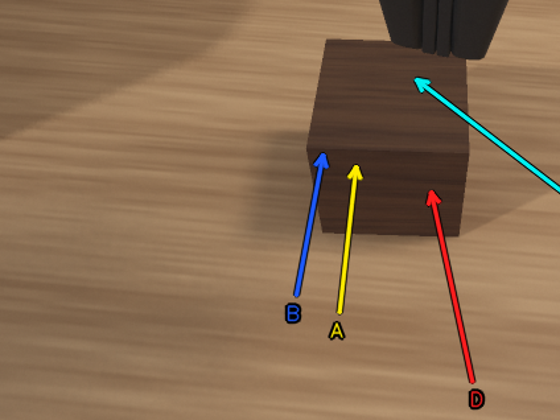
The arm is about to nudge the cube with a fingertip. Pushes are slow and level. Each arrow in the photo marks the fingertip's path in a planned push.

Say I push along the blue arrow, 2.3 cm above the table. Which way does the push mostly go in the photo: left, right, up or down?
up

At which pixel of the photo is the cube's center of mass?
(393, 139)

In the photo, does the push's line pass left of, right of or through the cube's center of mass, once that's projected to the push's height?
Left of it

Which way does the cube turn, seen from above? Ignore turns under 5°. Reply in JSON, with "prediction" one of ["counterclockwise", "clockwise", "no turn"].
{"prediction": "clockwise"}
